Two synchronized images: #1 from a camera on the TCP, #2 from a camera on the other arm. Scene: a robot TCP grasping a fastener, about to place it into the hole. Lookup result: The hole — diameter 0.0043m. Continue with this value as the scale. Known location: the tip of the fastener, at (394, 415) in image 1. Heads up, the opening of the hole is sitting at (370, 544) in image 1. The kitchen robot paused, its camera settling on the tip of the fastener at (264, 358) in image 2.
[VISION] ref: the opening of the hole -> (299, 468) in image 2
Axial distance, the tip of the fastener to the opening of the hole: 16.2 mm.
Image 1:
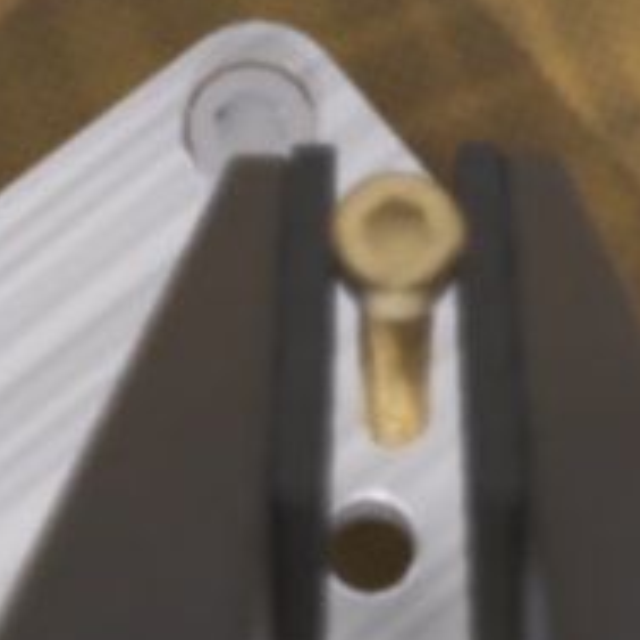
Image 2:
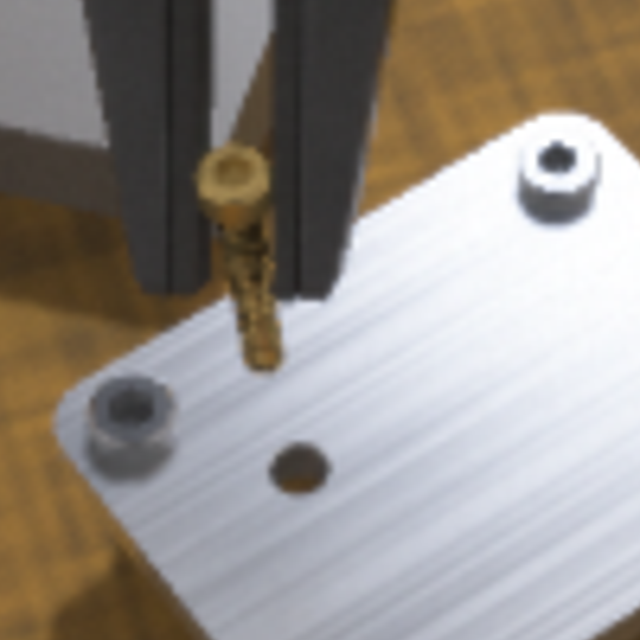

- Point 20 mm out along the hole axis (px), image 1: (367, 434)
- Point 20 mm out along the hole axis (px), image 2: (277, 305)
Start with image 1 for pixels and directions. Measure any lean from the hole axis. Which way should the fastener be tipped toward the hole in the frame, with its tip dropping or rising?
rising
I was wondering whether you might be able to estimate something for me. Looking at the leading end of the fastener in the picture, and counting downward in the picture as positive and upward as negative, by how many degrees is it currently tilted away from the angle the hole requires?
+3°
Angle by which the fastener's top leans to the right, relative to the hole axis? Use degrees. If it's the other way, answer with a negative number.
0
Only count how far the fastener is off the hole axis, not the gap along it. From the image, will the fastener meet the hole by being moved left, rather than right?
Yes
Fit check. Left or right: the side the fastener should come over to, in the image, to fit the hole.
Left
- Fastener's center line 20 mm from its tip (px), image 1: (396, 243)
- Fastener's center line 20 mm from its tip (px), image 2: (235, 184)
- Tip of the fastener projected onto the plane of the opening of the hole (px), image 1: (394, 506)
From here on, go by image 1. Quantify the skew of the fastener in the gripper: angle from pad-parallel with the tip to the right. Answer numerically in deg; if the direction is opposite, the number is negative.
0
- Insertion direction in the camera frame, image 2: [0.00, 0.46, 0.89]
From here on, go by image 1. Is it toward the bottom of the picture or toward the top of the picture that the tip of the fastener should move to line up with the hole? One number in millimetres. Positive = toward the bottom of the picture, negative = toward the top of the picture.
1.7
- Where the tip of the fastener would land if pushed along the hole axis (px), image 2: (282, 487)
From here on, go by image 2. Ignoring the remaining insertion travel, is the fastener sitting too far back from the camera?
No.
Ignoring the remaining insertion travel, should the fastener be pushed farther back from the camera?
Yes.
